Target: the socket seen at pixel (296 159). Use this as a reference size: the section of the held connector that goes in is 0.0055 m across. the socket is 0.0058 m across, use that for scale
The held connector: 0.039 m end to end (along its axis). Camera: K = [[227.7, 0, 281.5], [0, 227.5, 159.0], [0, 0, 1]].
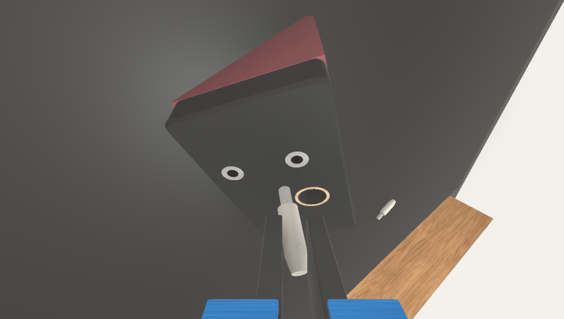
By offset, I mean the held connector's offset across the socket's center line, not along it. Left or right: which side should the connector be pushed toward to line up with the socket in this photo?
right
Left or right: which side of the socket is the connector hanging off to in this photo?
left
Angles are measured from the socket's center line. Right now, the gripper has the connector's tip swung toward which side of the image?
Left
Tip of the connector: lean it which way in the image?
Right
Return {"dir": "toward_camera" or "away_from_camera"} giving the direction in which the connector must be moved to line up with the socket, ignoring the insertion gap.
{"dir": "toward_camera"}
